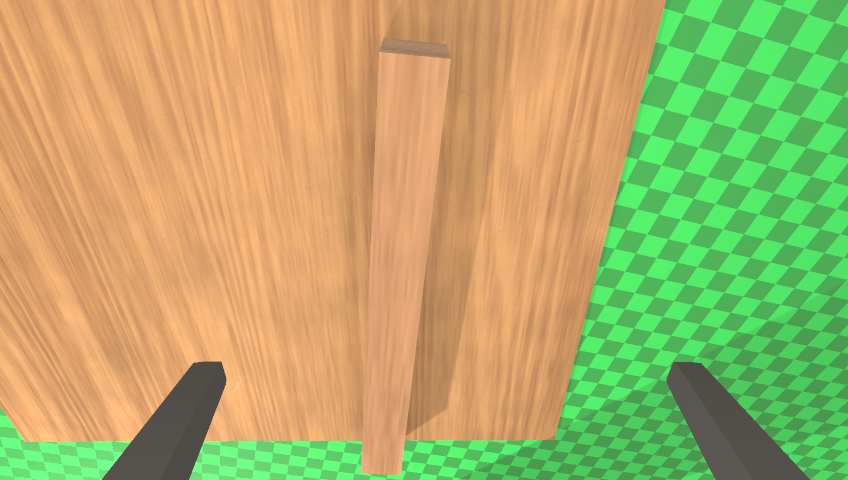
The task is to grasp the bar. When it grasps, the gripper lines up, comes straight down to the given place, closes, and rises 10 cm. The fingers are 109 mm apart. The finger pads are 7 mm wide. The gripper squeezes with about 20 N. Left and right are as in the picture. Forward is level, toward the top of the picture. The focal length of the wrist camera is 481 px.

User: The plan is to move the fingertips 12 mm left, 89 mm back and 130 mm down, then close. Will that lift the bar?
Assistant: Yes.

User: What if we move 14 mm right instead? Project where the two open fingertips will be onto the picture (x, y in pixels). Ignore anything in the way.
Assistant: (283, 369) and (727, 370)

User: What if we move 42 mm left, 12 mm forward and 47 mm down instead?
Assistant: (131, 228) and (482, 230)

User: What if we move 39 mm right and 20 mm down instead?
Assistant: (388, 313) and (775, 314)

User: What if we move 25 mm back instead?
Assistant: (244, 434) and (644, 433)

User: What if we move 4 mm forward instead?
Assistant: (220, 359) and (674, 359)

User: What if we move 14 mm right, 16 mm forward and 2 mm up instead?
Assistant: (266, 326) and (754, 327)

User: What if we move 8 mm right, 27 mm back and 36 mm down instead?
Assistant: (302, 343) and (625, 343)

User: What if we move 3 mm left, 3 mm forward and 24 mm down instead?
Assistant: (240, 297) and (626, 298)
